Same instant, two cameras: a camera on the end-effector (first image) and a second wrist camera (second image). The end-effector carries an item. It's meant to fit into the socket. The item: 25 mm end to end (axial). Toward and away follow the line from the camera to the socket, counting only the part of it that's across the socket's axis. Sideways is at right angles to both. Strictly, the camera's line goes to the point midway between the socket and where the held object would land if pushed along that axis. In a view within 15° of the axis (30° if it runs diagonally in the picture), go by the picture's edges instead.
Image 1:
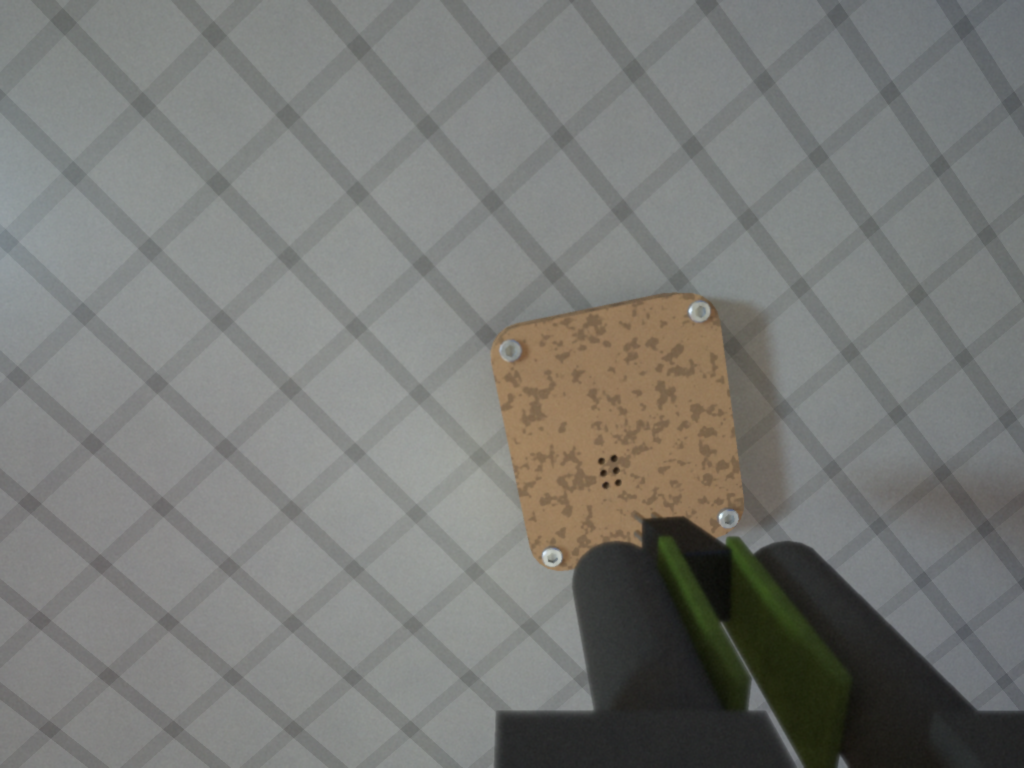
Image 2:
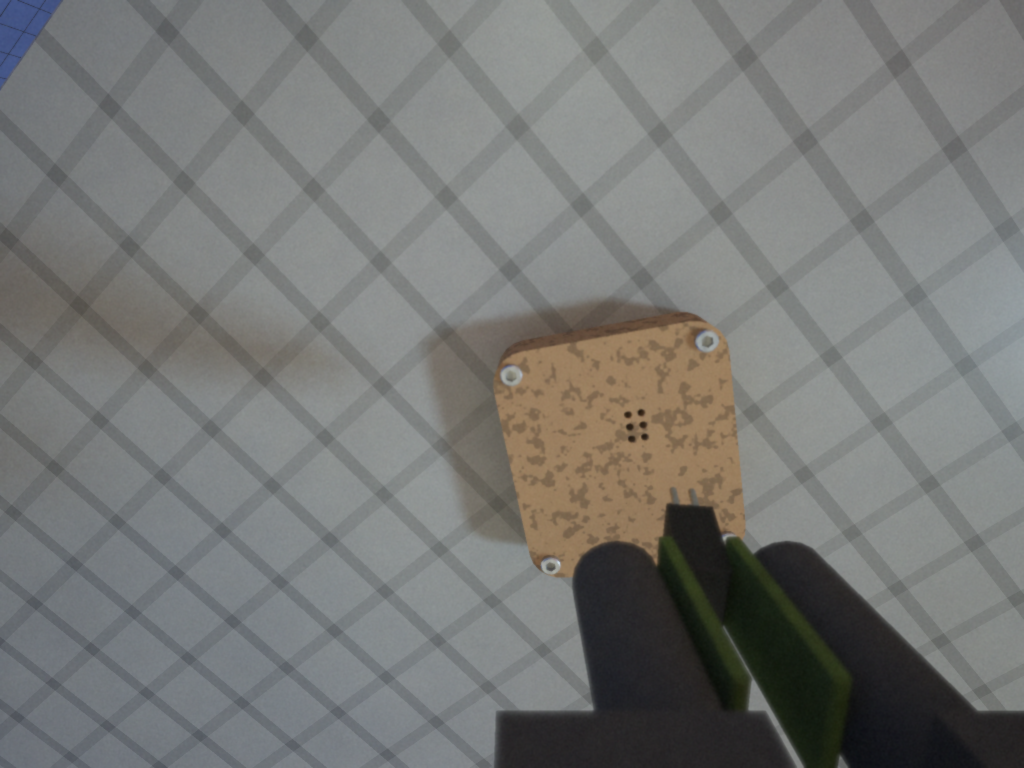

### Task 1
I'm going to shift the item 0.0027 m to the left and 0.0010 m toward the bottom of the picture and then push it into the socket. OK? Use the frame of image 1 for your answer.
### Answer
Not yet. That move goes the wrong way. Swing the item's back end 5° to the left and 5° toward the bottom of the picture, pivoting on its leading end. Turn it 11° anticlockwise, as seen from its back end. Shift the item 0.0027 m to the right and 0.0010 m toward the bottom of the picture. Then guide it straight in.
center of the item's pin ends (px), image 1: (645, 532)
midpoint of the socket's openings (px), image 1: (610, 472)
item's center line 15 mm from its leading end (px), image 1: (679, 562)
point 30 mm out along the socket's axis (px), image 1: (643, 516)
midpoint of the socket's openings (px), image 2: (636, 426)
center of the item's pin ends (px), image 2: (680, 506)
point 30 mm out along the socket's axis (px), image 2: (657, 477)
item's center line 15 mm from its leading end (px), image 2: (691, 555)
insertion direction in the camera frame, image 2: [0.06, -0.29, 0.95]
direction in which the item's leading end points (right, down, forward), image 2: [0.15, -0.37, 0.92]
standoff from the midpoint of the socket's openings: 0.0404 m
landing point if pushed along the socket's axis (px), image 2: (646, 430)
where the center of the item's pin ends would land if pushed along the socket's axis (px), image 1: (600, 468)
